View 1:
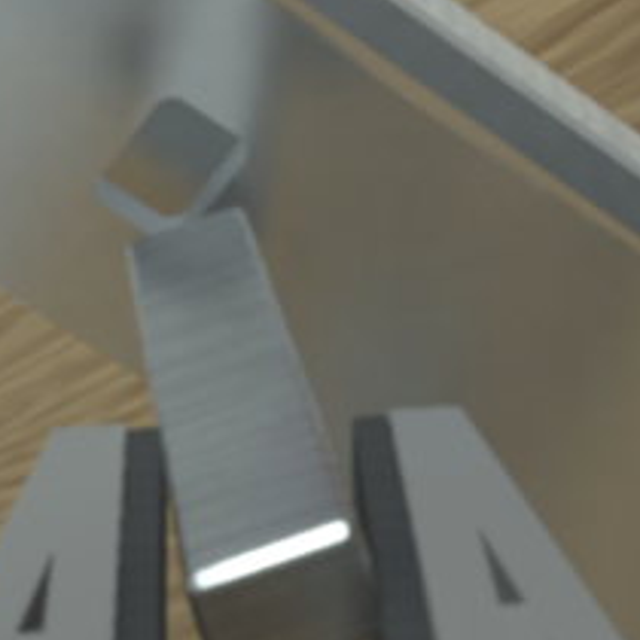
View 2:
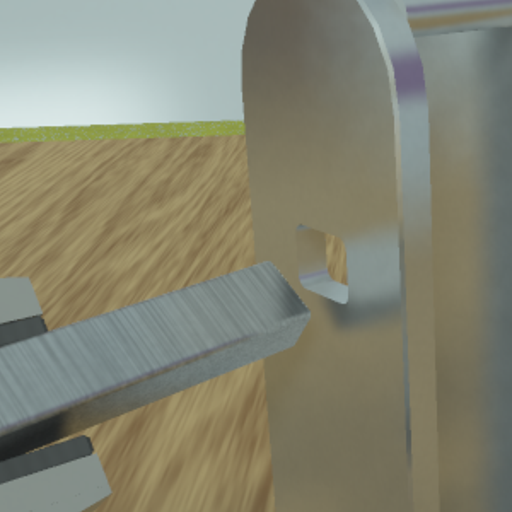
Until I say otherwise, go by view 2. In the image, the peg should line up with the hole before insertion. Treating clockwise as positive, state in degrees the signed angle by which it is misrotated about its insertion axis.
+37.3°
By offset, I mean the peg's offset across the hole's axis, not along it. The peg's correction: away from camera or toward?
Toward the camera.
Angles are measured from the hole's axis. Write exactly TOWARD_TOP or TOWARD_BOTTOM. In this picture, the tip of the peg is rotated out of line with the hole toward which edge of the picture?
TOWARD_TOP
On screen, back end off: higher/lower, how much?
Lower, 3.4°
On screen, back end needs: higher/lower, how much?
Higher, 3.4°
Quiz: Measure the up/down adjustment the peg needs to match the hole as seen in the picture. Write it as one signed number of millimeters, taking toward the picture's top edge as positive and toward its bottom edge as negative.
+3.2 mm
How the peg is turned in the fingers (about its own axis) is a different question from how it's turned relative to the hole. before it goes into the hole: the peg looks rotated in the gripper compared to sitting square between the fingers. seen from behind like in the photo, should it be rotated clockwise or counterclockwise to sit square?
clockwise
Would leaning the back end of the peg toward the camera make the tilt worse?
Yes
